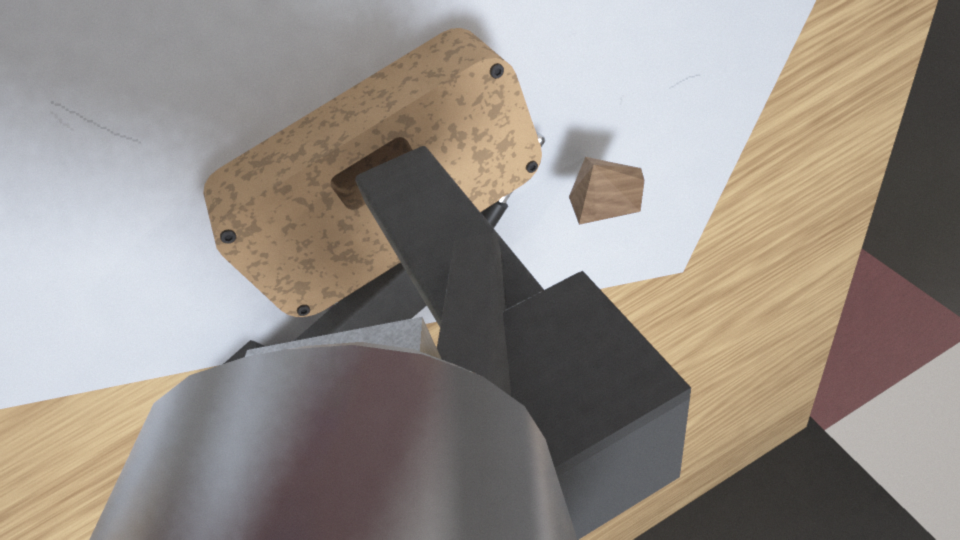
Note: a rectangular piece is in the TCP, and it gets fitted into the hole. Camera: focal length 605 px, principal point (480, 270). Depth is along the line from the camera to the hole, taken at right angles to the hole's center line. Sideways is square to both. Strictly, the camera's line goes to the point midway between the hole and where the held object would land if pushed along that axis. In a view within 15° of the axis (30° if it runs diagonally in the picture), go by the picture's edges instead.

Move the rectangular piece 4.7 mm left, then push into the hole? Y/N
No. Roll the rectangular piece 9.6° counterclockwise, as seen from its rear end. Then make that move, and push it straight in.
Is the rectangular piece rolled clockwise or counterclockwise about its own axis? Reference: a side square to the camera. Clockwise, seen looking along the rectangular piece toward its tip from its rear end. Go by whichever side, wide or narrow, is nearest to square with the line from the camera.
Clockwise
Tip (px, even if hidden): (395, 174)
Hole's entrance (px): (376, 174)
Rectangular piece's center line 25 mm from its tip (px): (428, 221)
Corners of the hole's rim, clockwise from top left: (326, 180), (403, 133), (423, 168), (350, 213)
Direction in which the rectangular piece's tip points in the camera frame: [-0.44, -0.60, 0.67]
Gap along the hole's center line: 4.7 mm
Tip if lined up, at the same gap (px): (381, 182)
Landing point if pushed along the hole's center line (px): (390, 166)
